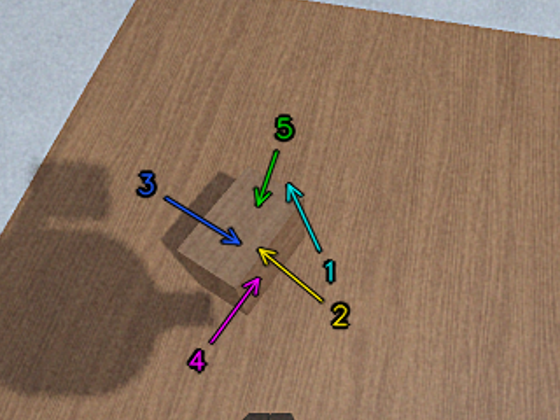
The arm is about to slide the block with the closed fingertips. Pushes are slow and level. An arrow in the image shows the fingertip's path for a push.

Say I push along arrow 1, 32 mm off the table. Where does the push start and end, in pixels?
From (319, 250) to (288, 185)

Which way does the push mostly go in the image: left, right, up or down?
up

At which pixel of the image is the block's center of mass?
(247, 243)

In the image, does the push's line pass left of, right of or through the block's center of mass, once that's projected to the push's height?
Right of it

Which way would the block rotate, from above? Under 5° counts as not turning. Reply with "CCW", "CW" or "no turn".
CCW
